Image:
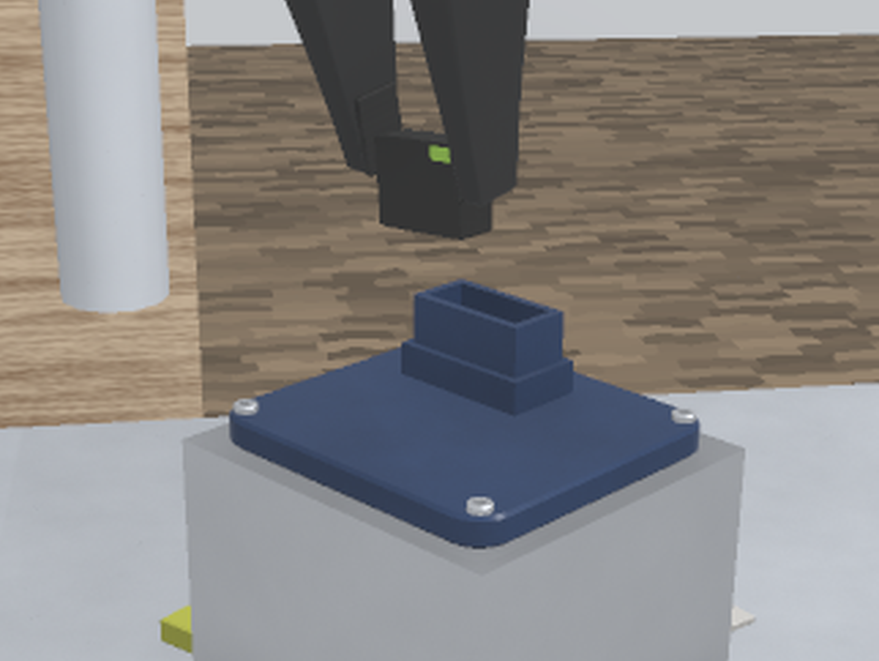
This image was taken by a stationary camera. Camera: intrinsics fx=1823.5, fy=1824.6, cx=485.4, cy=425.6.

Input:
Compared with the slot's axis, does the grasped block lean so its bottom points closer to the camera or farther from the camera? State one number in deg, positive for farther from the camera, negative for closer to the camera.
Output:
-4
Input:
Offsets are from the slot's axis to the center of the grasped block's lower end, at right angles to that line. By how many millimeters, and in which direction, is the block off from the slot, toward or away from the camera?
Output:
9 mm away from the camera
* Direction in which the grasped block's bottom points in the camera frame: [0.05, 0.94, 0.33]
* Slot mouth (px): (487, 302)
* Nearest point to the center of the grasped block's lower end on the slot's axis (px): (489, 241)
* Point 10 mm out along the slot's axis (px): (488, 263)
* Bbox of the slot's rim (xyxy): [427, 283, 549, 323]
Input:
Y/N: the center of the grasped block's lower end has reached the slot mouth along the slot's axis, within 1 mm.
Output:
No
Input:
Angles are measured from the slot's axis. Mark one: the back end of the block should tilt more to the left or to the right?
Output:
right
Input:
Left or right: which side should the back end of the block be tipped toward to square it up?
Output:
Right
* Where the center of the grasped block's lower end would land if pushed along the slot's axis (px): (435, 290)
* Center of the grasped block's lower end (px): (436, 229)
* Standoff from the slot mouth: 16 mm
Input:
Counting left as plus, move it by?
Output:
-13 mm
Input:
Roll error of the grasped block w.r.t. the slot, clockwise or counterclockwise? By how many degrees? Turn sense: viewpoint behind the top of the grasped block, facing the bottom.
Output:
1° clockwise
